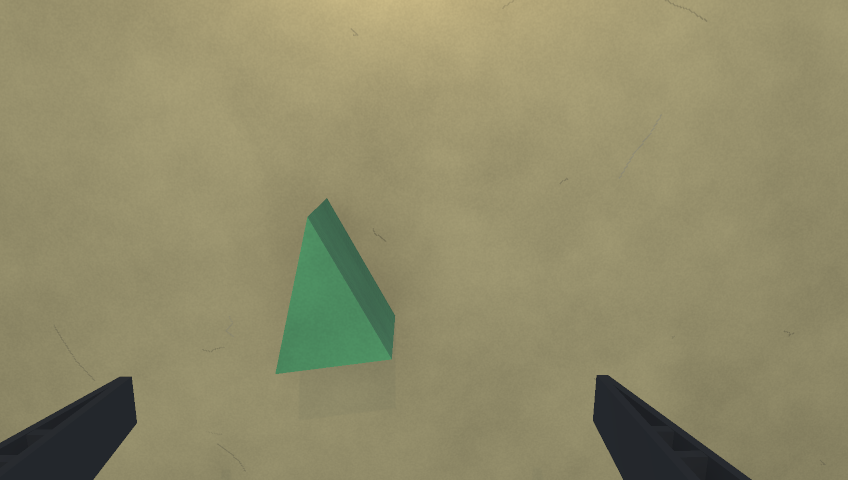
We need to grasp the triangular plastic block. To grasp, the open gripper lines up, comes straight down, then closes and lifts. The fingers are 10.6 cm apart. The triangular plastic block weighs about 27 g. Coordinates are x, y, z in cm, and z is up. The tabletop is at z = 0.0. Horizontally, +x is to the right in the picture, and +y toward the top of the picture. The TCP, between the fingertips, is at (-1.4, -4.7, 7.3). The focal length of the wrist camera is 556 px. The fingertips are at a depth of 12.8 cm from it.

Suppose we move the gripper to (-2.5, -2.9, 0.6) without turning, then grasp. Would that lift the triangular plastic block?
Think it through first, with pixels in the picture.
Open fingertips: (190, 253) and (502, 253)
Their height above the table: 0.6 cm
Way in: clear.
The fingers overlap it by 3.1 cm from their tips.
Width at the pads: 2.0 cm
Once gripped, the pads press on it about 20° from head-on.
Weight: about 27 g
Center of mass: (333, 298), 1.2 cm horizontally from the middle of where it's gripped
The pads can hold that.
Answer: Yes.

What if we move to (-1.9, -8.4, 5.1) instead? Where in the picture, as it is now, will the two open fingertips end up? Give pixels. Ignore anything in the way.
(170, 479) and (544, 476)

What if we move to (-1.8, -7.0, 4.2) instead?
(182, 419) and (542, 417)

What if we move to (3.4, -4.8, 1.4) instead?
(366, 312) and (680, 312)

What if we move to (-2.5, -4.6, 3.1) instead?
(164, 325) and (513, 325)

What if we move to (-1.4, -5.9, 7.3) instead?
(140, 445) and (591, 442)

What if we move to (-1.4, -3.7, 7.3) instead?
(128, 357) and (597, 356)
